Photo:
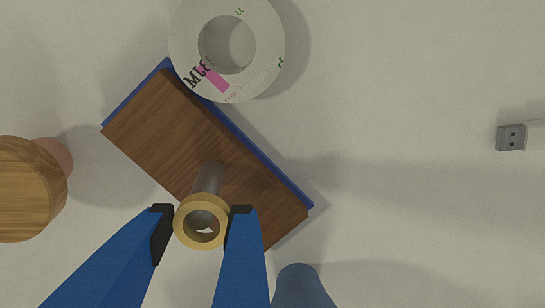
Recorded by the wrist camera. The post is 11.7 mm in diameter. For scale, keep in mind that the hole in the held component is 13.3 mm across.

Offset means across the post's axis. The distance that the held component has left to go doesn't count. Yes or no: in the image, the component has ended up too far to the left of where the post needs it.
No
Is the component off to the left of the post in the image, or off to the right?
It's off to the right.
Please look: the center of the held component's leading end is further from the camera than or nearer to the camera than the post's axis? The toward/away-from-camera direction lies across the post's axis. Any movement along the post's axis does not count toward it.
nearer
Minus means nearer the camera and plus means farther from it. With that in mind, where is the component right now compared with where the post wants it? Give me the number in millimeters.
-2 mm
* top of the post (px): [197, 216]
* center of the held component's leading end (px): [204, 217]
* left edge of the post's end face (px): [182, 212]
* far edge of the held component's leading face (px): [197, 239]
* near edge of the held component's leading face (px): [211, 193]
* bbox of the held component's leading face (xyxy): [176, 192, 231, 240]
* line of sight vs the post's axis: 30°
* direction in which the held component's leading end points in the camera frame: [0.01, -0.36, 0.93]
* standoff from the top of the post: 2 mm
